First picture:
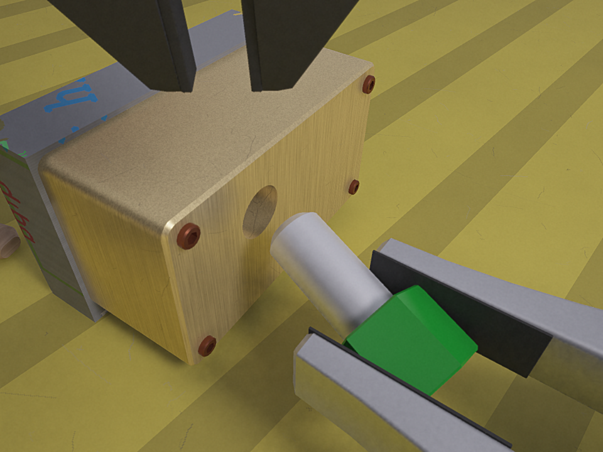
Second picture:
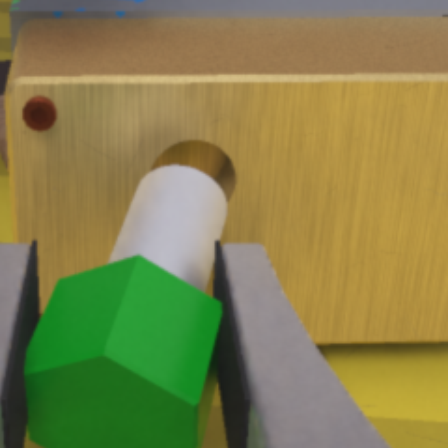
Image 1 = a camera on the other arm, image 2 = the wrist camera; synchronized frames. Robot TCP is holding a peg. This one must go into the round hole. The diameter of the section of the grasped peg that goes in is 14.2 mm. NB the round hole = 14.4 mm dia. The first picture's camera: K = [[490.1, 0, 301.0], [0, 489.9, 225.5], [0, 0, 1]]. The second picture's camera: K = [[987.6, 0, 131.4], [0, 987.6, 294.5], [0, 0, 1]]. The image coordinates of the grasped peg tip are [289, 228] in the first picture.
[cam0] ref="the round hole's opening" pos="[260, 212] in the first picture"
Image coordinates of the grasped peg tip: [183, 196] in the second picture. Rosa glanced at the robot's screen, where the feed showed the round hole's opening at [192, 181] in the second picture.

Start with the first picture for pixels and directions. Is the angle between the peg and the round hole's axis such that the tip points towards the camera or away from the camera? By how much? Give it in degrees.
0.3 deg away
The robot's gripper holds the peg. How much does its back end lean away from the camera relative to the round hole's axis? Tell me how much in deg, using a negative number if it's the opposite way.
-0.3
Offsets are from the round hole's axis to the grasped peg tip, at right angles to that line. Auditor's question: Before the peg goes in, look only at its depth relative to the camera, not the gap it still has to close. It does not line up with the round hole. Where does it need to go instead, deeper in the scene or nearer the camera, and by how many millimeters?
Deeper in the scene, 2.9 mm
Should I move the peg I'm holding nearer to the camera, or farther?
I should move it farther.
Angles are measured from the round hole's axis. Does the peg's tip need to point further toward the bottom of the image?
Yes
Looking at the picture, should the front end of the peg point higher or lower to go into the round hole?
lower
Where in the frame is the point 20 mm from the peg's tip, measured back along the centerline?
[345, 292]
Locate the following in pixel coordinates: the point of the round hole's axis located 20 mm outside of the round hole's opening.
[330, 246]
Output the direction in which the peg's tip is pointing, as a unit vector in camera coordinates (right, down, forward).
[-0.63, -0.69, 0.35]
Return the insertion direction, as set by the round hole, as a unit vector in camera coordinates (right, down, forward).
[-0.84, -0.40, 0.37]
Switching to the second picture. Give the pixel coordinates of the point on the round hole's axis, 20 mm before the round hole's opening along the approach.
[204, 235]
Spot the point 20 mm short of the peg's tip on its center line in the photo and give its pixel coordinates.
[155, 281]
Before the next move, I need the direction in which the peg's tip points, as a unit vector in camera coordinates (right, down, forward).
[0.24, -0.67, 0.71]
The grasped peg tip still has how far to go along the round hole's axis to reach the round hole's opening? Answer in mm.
9.9 mm
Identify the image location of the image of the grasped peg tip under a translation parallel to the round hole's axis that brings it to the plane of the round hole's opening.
[178, 171]
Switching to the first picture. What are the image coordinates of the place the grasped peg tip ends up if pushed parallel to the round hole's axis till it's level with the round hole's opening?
[254, 212]
